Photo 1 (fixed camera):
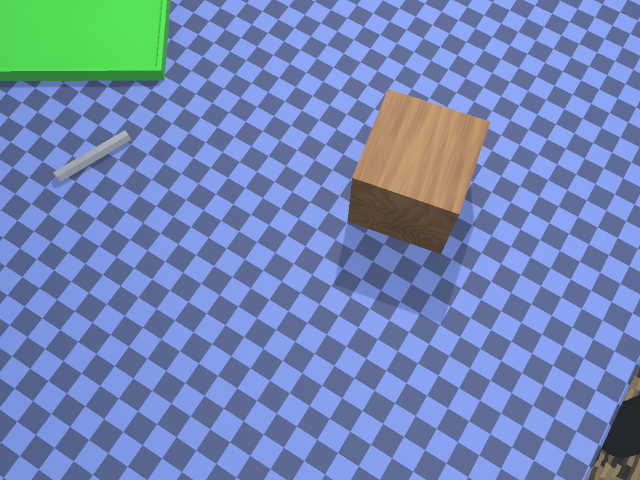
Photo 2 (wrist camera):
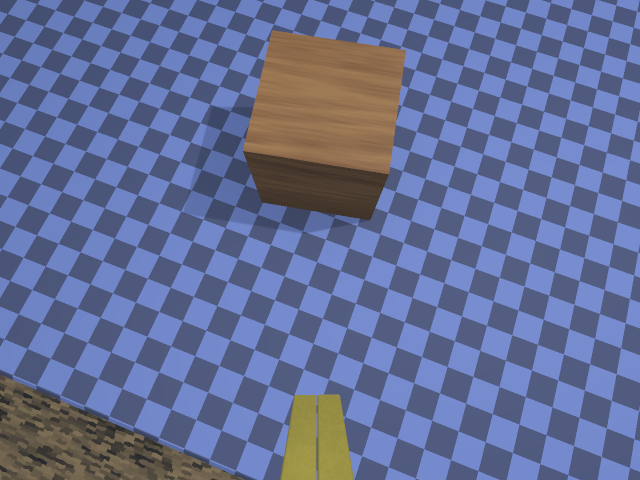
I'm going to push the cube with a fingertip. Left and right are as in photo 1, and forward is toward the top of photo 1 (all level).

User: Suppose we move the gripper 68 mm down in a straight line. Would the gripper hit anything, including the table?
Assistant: No
